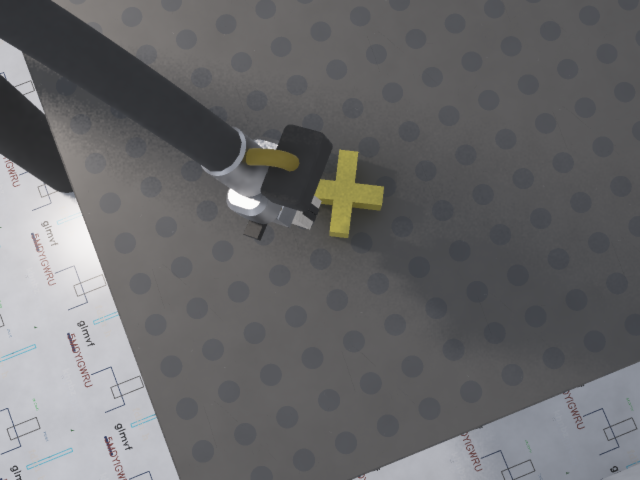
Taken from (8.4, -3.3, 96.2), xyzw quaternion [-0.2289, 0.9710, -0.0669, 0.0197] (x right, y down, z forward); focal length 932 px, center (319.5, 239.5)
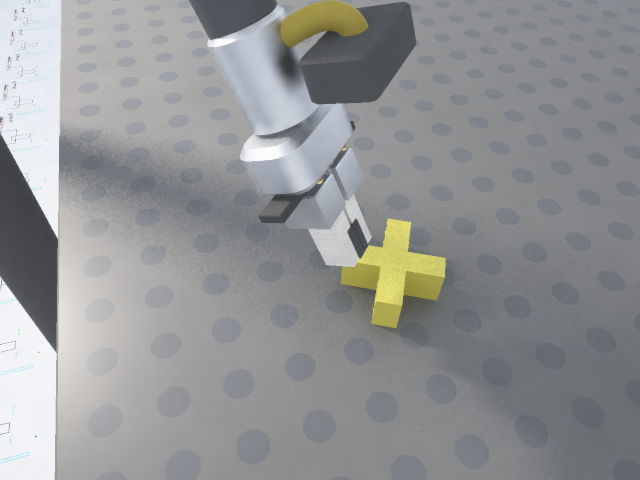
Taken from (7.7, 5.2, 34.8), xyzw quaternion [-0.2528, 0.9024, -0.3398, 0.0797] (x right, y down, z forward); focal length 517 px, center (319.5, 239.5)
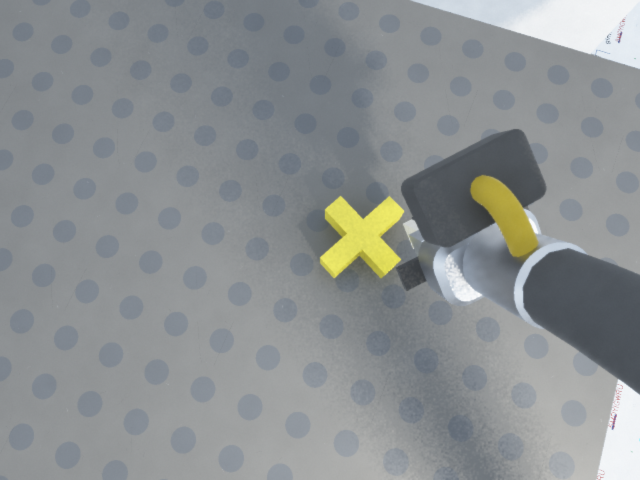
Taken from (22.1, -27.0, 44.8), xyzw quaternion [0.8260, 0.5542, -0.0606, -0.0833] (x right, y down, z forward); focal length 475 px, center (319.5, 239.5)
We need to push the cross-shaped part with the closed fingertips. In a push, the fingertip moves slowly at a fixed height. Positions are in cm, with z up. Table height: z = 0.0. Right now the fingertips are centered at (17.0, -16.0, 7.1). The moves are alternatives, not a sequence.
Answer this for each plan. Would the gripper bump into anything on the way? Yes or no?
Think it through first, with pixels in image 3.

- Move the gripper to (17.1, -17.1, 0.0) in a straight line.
Path of the gripper's tip: (423, 228) to (398, 250)
Height above the table: 7.1 cm to 0.0 cm
After 3.6 cm, a finger hits the cross-shaped part at (400, 259).
Answer: Yes

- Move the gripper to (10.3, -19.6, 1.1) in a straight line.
Path of the gripper's tip: (423, 228) to (348, 193)
Height above the table: 7.1 cm to 1.1 cm
After 5.5 cm, a finger hits the cross-shaped part at (377, 222).
Answer: Yes

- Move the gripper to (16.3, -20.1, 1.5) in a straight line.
Path of the gripper's tip: (423, 228) to (368, 251)
Height above the table: 7.1 cm to 1.5 cm
After 4.2 cm, a finger hits the cross-shaped part at (392, 255).
Answer: Yes
